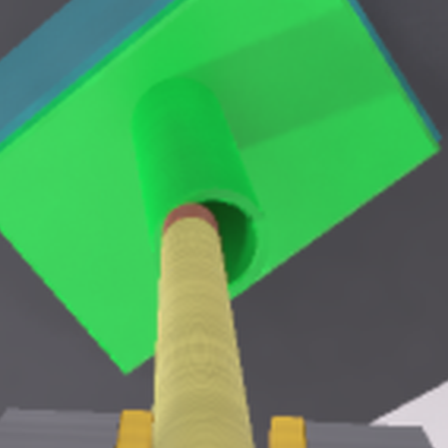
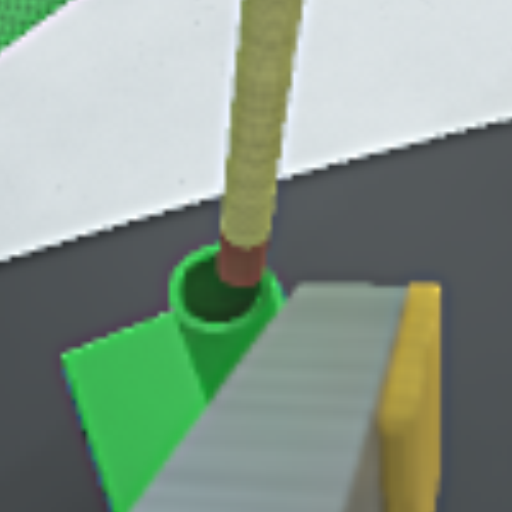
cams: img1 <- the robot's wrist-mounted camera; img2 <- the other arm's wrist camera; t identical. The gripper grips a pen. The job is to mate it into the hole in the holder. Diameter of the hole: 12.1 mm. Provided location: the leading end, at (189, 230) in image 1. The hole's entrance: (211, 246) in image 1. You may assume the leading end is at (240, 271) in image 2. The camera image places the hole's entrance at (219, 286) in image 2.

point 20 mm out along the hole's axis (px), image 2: (197, 208)
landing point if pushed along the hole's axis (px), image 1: (189, 228)
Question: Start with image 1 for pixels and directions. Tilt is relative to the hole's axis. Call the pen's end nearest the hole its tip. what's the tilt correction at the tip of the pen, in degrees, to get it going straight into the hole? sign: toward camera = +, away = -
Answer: +11°
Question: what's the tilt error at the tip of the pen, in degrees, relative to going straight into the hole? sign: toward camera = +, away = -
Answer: -11°
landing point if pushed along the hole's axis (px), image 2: (241, 273)
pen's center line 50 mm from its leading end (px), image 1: (195, 329)
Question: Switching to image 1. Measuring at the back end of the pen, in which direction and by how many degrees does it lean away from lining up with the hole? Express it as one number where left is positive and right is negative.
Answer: +2°
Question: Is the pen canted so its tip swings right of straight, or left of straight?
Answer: Right
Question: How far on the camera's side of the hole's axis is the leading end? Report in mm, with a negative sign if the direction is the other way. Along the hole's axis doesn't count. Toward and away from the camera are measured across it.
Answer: 3.3
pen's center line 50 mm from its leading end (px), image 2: (268, 30)
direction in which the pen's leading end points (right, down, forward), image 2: [-0.21, 0.47, 0.86]
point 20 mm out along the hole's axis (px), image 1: (228, 309)
